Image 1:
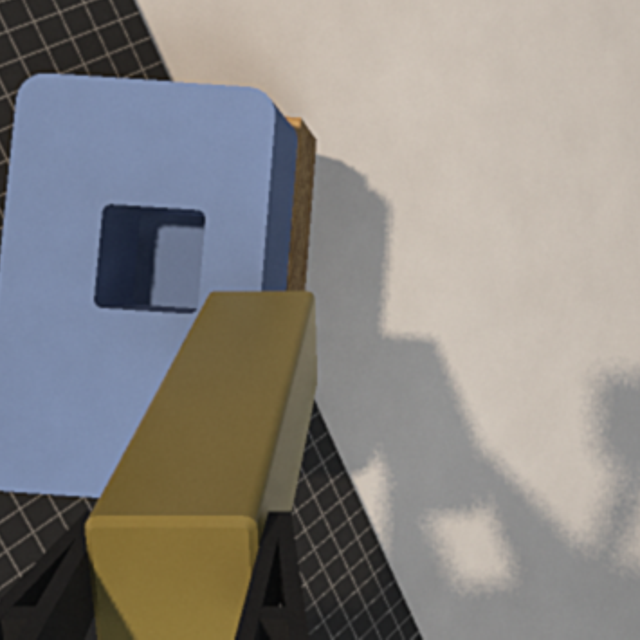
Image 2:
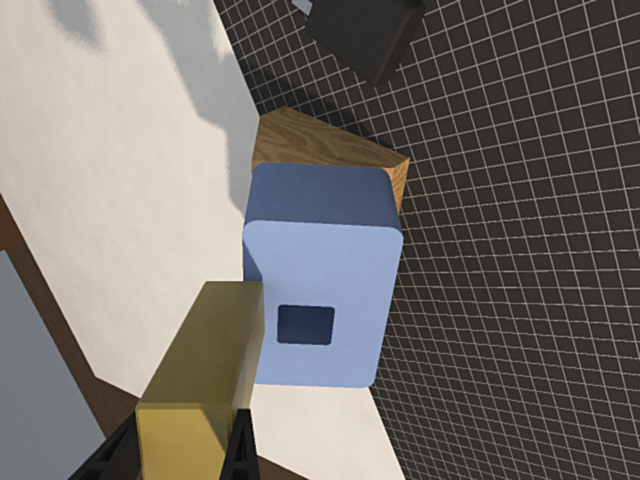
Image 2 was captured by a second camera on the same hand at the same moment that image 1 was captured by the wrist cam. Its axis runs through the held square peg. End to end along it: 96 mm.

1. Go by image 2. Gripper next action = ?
Swing the held square peg's back end 3 deg to the right and 21 deg further from the camera, pivoting on its tip. Twist it 4 deg clockwise, as seen from its back end. Move the held square peg 33.5 mm to the right and 16.6 mm further from the camera. Then slide it straight in.
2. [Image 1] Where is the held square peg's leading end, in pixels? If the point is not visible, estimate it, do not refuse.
(263, 338)
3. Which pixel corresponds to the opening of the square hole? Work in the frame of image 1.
(149, 258)
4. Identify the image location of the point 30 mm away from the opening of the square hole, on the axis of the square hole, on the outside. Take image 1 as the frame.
(114, 256)
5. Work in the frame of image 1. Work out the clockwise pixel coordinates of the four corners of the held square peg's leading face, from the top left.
(213, 293), (310, 293), (313, 382), (218, 382)
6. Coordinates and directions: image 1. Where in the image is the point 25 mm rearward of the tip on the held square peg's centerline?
(247, 384)
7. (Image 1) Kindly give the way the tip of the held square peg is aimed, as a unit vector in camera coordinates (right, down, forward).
[0.00, -0.28, 0.96]
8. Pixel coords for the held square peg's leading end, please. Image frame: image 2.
(235, 307)
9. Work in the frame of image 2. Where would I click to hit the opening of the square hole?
(305, 325)
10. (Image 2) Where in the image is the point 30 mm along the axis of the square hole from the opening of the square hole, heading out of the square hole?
(304, 375)
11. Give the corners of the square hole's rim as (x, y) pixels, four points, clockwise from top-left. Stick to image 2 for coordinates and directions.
(277, 304), (335, 306), (330, 345), (276, 343)
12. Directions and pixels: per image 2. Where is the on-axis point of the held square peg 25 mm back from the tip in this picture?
(226, 332)
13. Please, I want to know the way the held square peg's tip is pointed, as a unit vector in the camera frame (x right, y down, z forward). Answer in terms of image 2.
[0.00, -0.28, 0.96]
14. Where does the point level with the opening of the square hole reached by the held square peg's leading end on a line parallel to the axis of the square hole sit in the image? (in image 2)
(237, 295)
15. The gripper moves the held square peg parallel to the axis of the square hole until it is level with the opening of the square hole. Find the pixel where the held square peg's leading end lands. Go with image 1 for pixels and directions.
(268, 336)
